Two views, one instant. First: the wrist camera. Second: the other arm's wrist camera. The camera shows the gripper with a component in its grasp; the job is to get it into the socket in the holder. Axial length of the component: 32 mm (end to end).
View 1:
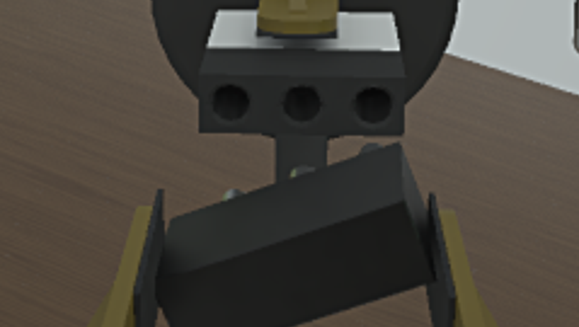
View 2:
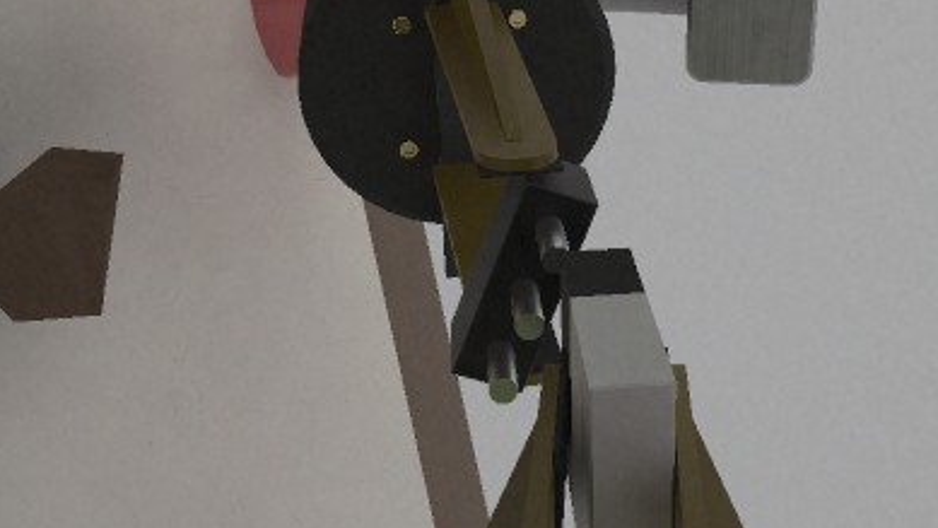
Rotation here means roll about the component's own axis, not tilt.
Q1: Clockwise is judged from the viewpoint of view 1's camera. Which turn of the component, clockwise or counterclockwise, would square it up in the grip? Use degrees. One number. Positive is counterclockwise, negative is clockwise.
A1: -22

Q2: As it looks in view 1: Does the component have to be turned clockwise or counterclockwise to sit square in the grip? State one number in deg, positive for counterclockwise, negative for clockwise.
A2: -22
